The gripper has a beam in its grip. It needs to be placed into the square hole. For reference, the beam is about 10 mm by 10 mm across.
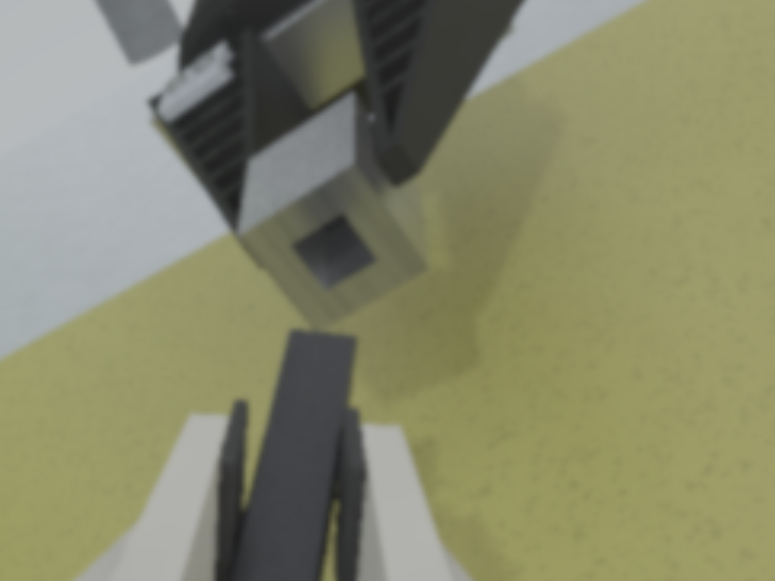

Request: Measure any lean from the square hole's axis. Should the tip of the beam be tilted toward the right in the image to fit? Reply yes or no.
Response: no
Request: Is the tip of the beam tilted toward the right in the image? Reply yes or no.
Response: yes
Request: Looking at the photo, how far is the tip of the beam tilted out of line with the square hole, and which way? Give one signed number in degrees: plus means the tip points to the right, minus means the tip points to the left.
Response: 5.2°
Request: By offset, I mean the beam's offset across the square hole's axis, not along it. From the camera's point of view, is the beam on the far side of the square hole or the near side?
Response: The far side
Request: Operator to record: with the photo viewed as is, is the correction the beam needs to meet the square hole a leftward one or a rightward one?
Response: Rightward
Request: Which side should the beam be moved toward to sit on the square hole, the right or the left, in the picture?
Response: right
